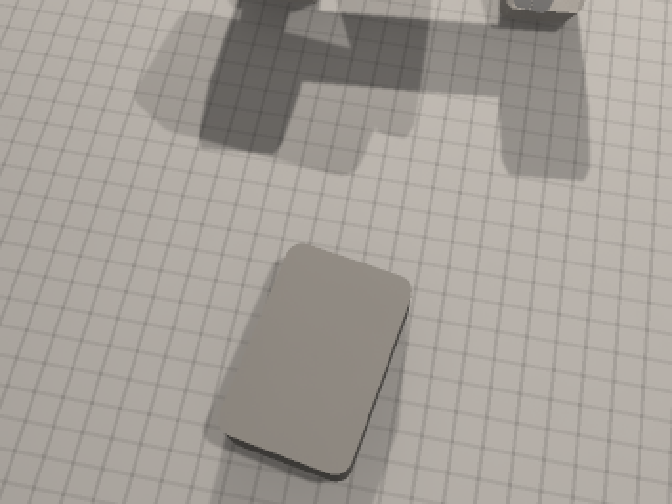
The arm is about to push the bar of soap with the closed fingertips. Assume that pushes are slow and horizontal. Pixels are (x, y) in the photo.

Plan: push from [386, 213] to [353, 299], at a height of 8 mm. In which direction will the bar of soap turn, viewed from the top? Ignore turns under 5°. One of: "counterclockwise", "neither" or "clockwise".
neither
